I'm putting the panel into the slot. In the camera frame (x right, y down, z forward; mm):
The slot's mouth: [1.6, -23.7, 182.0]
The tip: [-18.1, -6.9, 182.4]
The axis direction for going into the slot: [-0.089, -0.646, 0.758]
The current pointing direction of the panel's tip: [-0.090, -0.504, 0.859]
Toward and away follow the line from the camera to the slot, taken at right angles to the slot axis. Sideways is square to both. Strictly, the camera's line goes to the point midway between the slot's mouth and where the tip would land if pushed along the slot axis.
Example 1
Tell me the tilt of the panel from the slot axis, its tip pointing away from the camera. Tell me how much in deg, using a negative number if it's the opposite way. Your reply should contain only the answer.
+10
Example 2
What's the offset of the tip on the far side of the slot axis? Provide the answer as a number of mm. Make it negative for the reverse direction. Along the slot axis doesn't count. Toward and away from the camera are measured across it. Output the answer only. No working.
+12.1
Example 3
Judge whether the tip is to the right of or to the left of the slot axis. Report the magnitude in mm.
21.1 mm left
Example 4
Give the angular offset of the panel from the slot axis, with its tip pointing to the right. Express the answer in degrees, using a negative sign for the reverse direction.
-1
